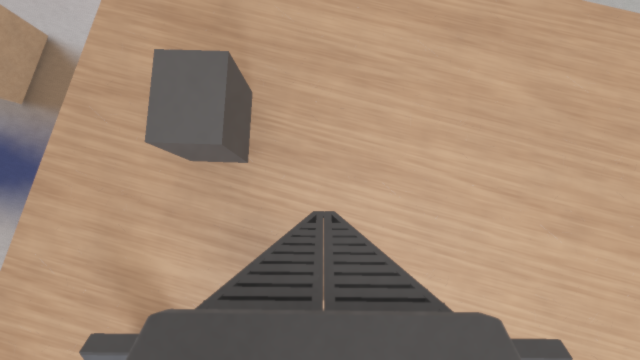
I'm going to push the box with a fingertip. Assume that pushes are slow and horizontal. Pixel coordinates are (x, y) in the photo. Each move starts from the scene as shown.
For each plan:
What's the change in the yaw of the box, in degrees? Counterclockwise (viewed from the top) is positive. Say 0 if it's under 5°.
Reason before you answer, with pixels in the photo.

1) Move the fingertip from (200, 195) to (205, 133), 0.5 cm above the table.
Center of mass: (207, 113)
Looking along the push, its line passes 1.7 cm left of the center of mass.
Pushing on the left turns it clockwise.
Answer: -14

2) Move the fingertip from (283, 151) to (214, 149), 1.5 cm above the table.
Center of mass: (207, 113)
Looking along the push, its line passes 3.1 cm left of the center of mass.
Pushing on the left turns it clockwise.
Answer: -41
